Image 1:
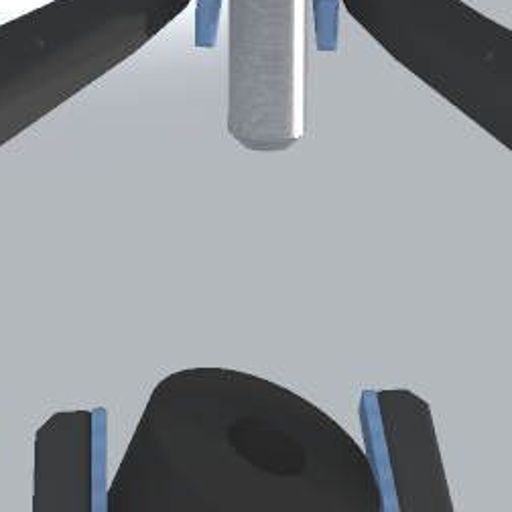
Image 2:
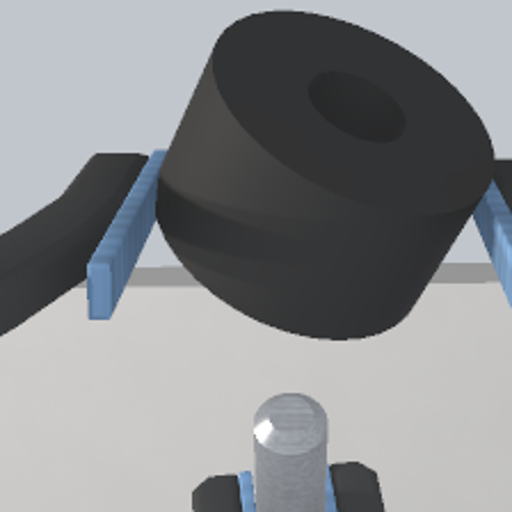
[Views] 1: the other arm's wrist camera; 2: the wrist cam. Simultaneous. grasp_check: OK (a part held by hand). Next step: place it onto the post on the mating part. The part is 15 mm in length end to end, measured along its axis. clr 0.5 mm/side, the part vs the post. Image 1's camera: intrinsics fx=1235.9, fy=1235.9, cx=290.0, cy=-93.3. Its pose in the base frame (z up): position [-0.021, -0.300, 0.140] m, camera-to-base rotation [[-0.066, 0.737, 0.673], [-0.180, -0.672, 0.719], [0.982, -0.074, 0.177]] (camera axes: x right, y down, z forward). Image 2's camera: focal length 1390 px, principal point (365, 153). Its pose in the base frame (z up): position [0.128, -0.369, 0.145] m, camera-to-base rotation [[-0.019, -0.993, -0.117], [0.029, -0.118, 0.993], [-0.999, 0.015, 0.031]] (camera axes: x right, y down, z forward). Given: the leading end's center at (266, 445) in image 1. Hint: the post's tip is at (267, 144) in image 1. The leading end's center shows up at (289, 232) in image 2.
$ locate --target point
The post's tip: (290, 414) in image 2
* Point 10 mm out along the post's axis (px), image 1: (266, 239)
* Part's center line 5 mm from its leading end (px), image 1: (247, 486)
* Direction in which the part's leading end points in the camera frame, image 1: [0.40, -0.91, -0.13]
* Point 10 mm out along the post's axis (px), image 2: (290, 357)
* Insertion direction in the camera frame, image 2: [-0.04, 0.71, 0.70]
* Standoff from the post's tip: 31 mm
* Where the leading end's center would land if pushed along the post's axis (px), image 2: (289, 429)
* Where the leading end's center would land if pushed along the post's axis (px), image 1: (270, 150)
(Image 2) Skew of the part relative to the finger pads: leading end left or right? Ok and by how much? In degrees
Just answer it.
Left, 22.0 degrees
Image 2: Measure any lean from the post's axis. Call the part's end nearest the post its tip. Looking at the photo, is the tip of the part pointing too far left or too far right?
It's pointing too far left.
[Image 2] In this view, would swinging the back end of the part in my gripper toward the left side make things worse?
No
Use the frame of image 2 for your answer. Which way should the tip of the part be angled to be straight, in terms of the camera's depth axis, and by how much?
Away from the camera, 6.8°
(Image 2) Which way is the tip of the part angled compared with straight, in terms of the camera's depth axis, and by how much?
Toward the camera, 6.8°
